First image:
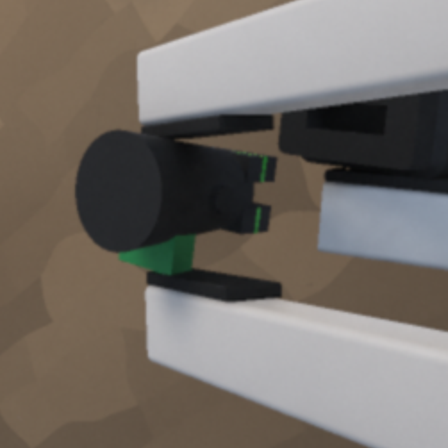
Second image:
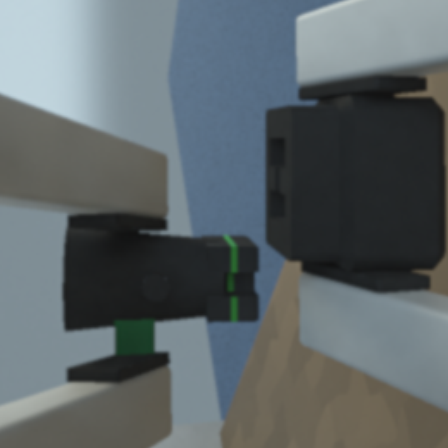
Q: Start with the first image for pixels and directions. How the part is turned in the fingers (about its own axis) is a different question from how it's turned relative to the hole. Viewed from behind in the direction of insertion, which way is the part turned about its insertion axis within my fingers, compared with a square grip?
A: Clockwise

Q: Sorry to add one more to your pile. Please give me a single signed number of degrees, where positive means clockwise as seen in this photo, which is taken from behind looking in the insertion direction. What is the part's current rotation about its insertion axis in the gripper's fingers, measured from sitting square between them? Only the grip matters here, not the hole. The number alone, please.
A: 10

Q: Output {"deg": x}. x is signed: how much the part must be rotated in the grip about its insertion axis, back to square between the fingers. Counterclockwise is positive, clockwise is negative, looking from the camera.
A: {"deg": 10}

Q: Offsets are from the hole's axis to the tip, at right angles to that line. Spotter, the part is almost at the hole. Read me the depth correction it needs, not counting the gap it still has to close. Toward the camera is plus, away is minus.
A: +19 mm

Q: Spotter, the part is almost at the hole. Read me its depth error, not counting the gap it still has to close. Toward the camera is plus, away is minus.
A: -19 mm

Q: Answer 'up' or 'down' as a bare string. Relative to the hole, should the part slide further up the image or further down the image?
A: up

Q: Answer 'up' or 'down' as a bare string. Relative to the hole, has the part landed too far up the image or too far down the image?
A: down

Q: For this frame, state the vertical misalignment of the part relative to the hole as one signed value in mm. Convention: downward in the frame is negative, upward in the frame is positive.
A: -18 mm
